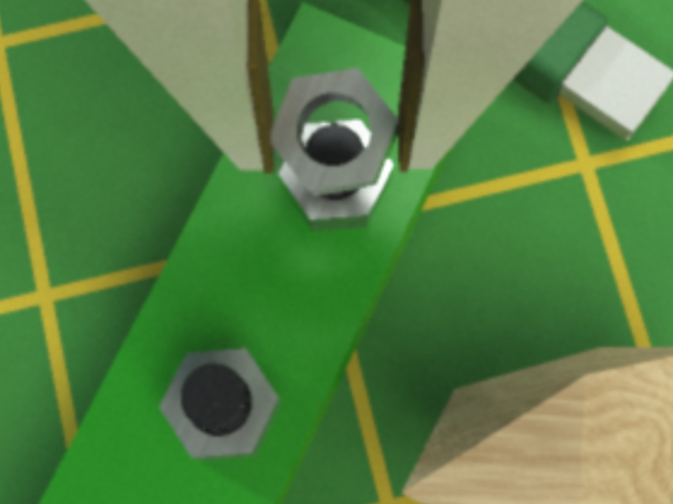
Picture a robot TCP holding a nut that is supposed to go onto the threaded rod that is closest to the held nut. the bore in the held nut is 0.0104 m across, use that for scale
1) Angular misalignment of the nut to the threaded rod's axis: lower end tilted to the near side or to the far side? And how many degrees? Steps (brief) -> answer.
If it were straight, the nut would be seen about 19° from end-on
It's seen about 8° from end-on
Its top leans 19 - 8 = 11° to the near side, so its lower end points to the far side
So: far side, 11°
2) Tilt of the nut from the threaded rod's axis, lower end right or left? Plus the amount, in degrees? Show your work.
Lower end at [338, 136]
10 mm back along its center line: [332, 128]
If it were straight, that would be at [337, 113]
The difference has a component of 6.1 px left
At about 7.24 px/mm, that's 6.1 / 7.24 = 0.8 mm
Its top leans asin(0.8 / 10) = 5° that way, so its lower end points right
So: right, 5°
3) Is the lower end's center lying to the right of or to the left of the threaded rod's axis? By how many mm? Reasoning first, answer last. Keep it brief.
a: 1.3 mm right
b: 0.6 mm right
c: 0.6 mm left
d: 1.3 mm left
Lower end at [338, 136], threaded rod at [334, 151]
Gap along the axis ≈ 11.6 mm
Pushed straight on, it lands at [339, 160]
Its miss has a component of 4.0 px right
Scale that way ≈ 6.46 px/mm
Offset = 4.0 / 6.46 = 0.6 mm
So: b
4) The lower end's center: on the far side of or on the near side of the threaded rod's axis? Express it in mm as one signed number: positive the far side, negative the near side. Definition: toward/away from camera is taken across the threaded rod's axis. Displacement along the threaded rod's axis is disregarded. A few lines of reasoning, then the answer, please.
Lower end at [338, 136], threaded rod at [334, 151]
Gap along the axis ≈ 11.6 mm
Pushed straight on, it lands at [339, 160]
Its miss has a component of 8.6 px to the near side
Scale that way ≈ 6.15 px/mm
Offset = 8.6 / 6.15 = 1.4 mm
So: -1.4
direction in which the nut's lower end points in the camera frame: [0.10, 0.06, 0.99]
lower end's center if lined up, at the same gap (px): [333, 127]
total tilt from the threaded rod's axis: 13°
